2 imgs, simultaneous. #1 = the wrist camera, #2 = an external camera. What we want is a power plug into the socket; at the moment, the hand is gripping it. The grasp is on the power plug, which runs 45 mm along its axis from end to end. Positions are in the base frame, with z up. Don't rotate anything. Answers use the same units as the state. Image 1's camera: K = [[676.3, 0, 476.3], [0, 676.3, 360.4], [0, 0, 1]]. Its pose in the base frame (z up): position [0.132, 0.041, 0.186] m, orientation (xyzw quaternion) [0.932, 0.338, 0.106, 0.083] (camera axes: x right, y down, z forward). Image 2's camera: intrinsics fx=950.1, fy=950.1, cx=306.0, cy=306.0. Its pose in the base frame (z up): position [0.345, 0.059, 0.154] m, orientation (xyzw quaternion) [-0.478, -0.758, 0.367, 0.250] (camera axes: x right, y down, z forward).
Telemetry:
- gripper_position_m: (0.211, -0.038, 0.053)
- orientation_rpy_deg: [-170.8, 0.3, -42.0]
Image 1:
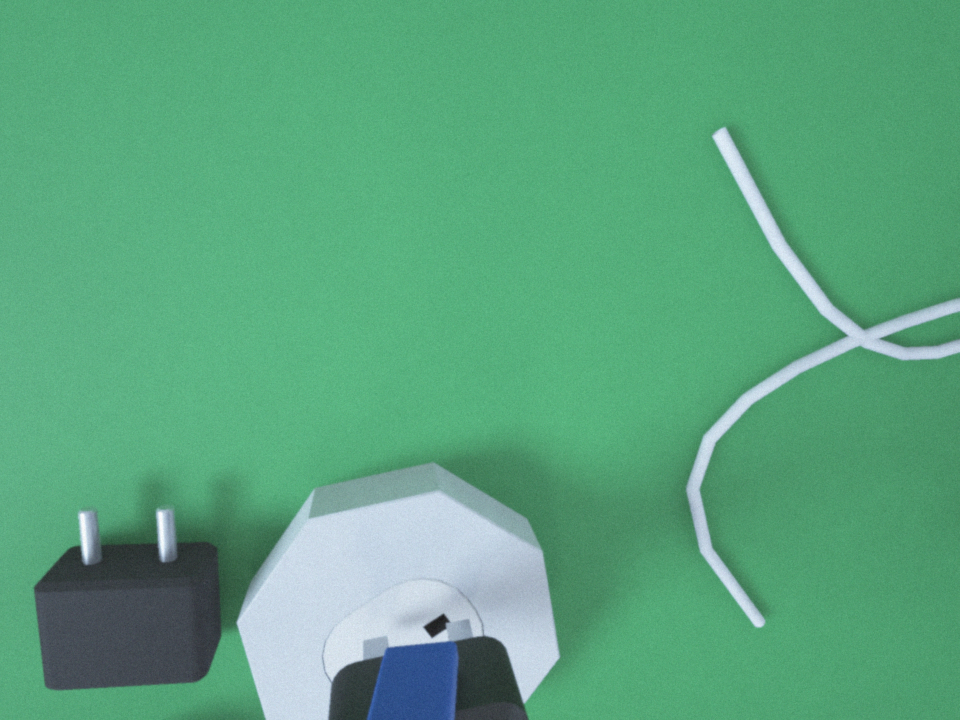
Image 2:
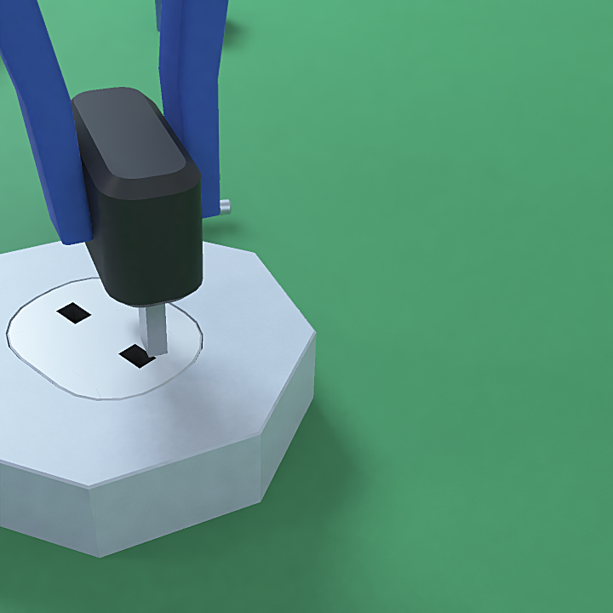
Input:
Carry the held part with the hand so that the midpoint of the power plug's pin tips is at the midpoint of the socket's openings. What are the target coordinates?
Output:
(0.213, -0.046, 0.047)
